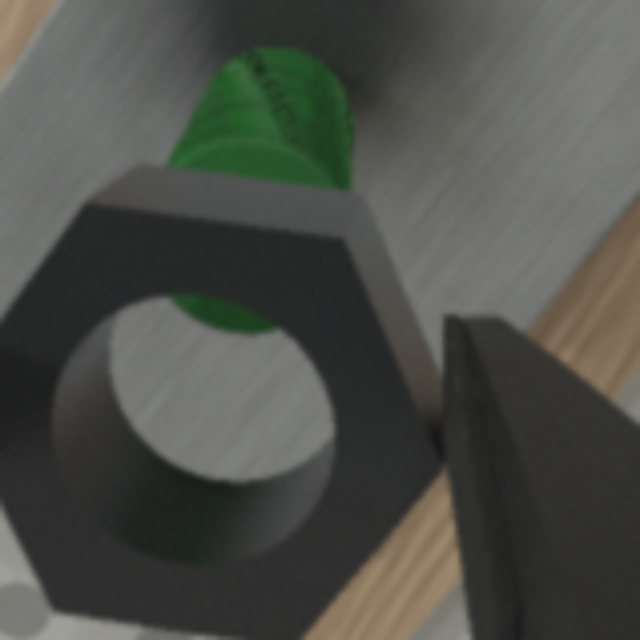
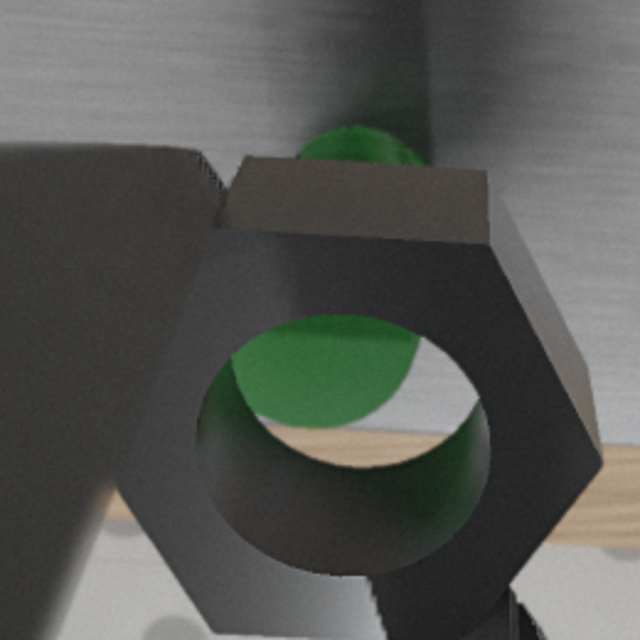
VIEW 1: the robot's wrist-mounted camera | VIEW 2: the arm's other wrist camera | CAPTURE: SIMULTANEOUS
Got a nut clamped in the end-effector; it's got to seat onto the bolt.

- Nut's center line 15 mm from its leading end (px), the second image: [345, 437]
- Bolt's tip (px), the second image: [312, 333]
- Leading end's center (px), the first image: [231, 364]
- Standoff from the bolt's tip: 15.8 mm
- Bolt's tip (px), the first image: [246, 239]
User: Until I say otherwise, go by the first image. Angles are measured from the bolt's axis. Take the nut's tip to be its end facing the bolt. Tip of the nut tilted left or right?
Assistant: Right
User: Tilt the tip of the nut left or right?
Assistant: Left
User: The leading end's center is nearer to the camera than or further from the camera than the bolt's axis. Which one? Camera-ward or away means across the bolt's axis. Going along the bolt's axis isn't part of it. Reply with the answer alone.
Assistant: Further
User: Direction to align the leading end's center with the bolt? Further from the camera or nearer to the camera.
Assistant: Nearer
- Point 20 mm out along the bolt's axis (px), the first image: [229, 307]
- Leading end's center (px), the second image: [359, 352]
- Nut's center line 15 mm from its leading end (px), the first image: [197, 424]
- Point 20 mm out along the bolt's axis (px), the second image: [286, 408]
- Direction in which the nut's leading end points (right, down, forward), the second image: [0.00, -0.40, 0.92]
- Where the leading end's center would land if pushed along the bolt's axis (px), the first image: [245, 305]
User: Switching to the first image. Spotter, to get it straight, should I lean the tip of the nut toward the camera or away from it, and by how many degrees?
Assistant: Toward the camera, 2°
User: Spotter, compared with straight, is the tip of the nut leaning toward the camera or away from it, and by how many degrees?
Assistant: Away from the camera, 2°
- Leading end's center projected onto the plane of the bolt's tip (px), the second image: [372, 298]
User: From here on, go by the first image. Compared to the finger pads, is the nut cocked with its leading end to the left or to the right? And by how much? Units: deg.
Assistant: Right, 5°
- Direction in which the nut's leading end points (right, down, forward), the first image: [0.09, -0.25, 0.96]
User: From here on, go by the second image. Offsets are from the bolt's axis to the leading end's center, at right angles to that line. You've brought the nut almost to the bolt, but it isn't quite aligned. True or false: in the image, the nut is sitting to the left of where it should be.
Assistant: False
